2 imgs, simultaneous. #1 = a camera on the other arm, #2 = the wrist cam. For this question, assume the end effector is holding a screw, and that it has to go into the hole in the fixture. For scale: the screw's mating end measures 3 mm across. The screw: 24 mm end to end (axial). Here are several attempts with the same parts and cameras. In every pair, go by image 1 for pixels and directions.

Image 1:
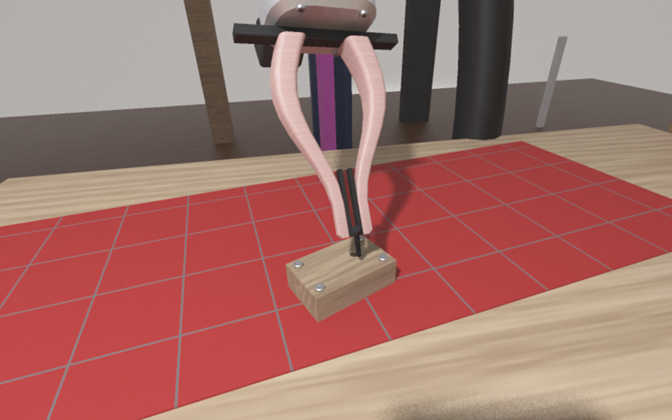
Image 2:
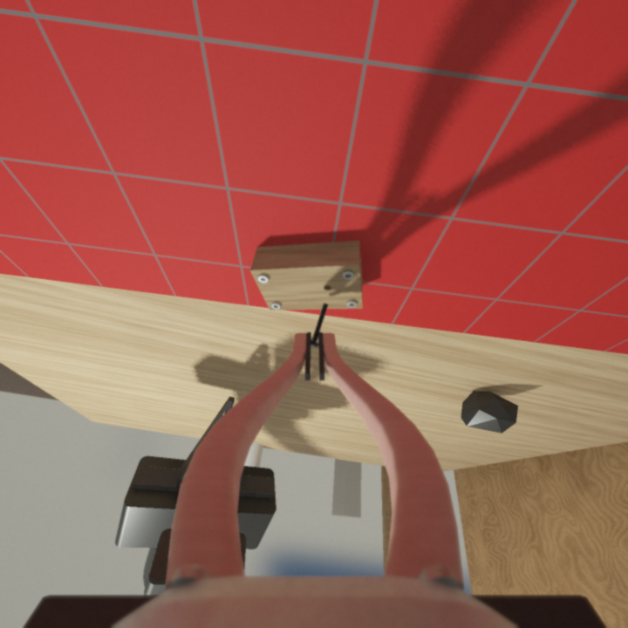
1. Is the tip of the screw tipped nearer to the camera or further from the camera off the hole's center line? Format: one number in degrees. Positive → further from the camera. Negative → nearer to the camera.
18
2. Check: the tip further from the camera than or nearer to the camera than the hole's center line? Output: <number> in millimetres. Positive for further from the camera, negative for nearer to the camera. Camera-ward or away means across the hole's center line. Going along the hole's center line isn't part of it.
-6.9
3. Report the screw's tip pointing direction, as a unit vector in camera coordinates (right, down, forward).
[0.12, 0.67, 0.73]

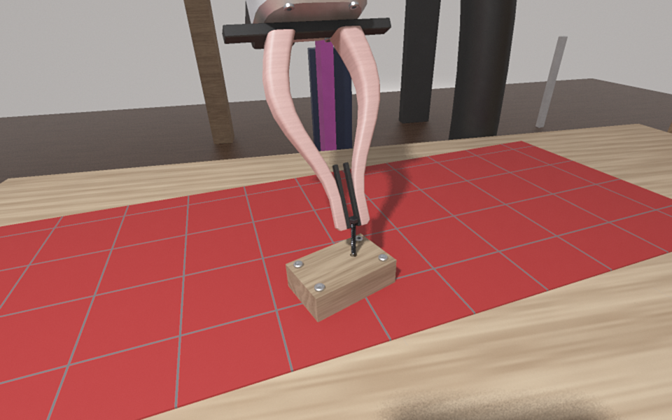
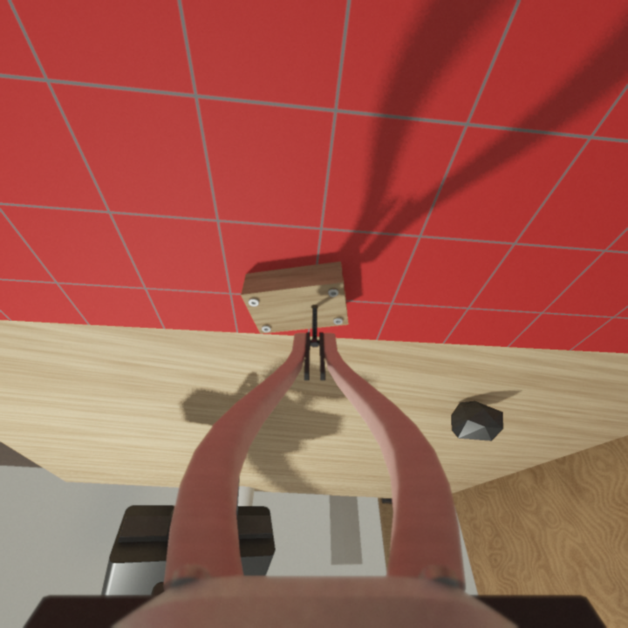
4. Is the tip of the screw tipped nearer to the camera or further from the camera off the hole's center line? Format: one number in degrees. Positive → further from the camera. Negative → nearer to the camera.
0
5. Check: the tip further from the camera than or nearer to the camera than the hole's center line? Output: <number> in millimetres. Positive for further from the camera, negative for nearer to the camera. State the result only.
0.0
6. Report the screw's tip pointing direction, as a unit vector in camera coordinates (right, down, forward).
[0.03, 0.87, 0.50]

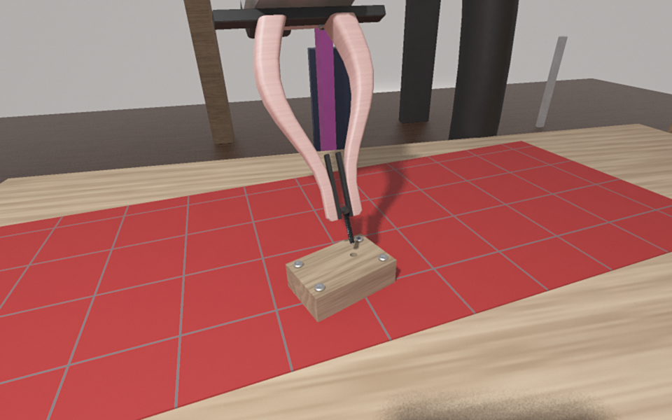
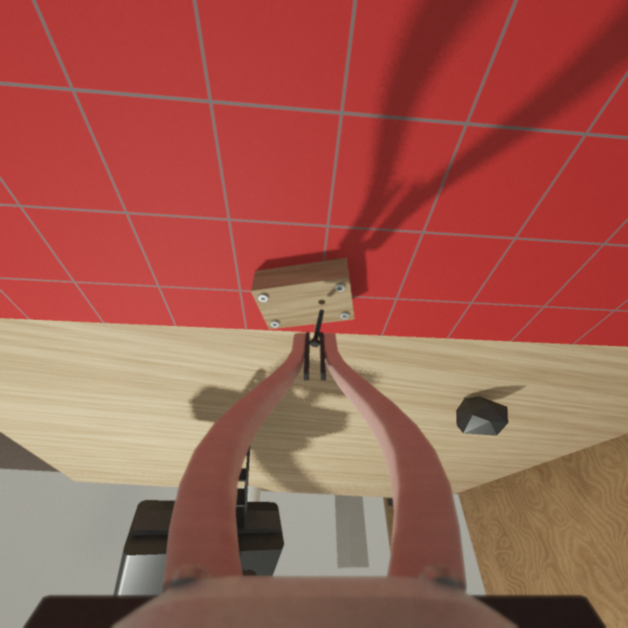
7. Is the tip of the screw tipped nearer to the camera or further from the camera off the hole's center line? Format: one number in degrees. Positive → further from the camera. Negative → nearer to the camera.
2
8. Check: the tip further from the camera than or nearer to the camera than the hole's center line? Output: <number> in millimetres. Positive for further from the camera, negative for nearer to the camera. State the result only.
1.3
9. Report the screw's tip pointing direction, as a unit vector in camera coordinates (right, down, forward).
[0.20, 0.84, 0.51]
